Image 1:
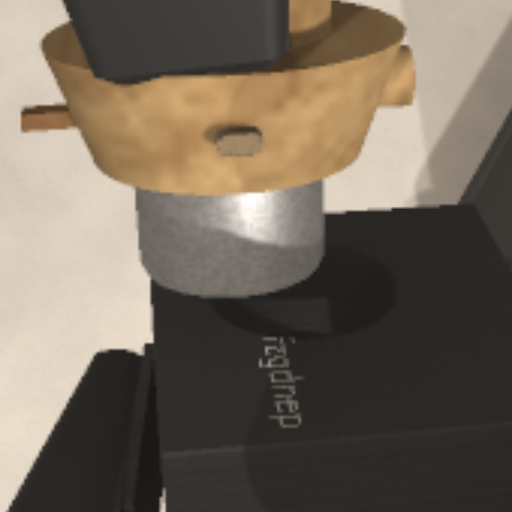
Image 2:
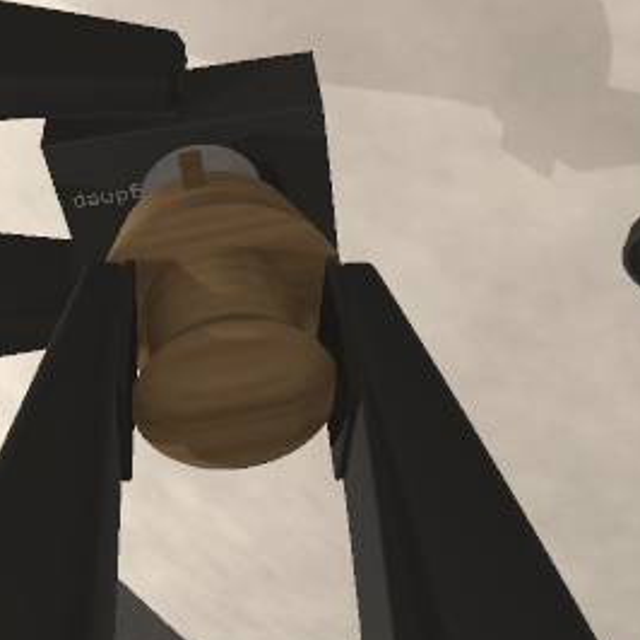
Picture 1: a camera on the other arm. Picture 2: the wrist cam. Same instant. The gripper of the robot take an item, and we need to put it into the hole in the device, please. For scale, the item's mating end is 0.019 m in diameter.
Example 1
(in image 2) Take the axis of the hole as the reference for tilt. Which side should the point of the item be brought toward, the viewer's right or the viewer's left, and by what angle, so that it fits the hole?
The viewer's right, 5°
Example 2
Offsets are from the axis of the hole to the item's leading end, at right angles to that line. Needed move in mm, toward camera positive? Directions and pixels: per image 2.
-7.3 mm
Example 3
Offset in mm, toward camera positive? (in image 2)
7.3 mm
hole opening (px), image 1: (303, 288)
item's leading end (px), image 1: (232, 260)
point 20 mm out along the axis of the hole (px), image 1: (301, 116)
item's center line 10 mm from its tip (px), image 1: (228, 168)
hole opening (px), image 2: (225, 201)
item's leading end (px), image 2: (200, 191)
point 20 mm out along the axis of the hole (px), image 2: (229, 288)
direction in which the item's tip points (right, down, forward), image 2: [-0.09, -0.66, 0.74]
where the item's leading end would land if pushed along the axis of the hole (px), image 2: (200, 168)
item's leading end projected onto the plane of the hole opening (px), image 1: (234, 307)
